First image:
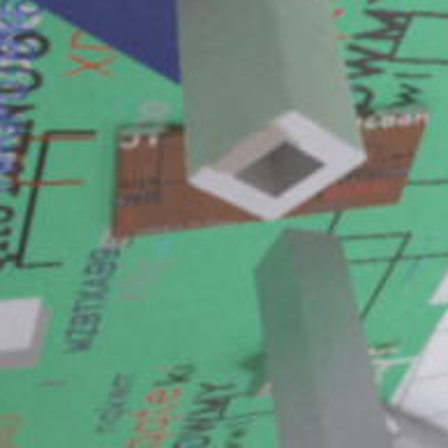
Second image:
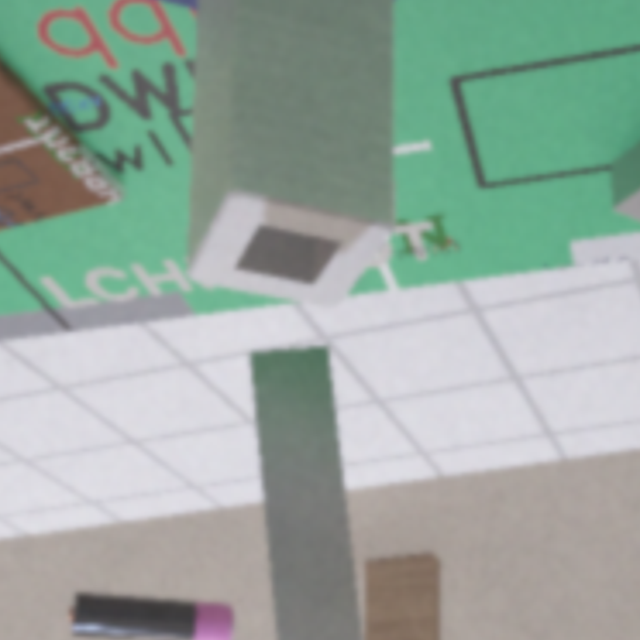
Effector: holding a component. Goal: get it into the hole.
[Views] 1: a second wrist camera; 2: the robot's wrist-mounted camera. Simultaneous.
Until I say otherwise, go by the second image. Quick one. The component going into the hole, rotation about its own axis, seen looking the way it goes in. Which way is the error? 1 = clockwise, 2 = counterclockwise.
2
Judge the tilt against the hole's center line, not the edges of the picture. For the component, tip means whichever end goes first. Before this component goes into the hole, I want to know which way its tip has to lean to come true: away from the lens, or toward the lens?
Toward the lens
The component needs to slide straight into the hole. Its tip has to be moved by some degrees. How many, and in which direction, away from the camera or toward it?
2 degrees, toward the camera.
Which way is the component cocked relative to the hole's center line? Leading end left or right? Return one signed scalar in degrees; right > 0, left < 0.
-6
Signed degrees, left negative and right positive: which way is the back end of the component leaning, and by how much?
+6°
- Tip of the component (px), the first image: (297, 252)
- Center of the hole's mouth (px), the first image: (280, 170)
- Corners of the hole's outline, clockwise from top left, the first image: (231, 176), (285, 140), (327, 164), (275, 198)
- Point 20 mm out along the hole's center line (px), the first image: (301, 310)
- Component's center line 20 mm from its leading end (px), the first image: (327, 404)
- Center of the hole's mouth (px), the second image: (287, 255)
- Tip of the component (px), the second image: (289, 368)
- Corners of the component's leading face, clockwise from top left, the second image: (248, 351), (328, 344), (328, 383), (252, 390)
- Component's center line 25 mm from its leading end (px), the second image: (314, 599)
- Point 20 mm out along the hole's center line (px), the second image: (283, 434)
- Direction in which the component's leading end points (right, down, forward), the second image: [-0.10, -0.96, 0.27]
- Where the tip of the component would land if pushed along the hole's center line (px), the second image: (291, 257)
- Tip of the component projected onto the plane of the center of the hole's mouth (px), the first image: (284, 168)
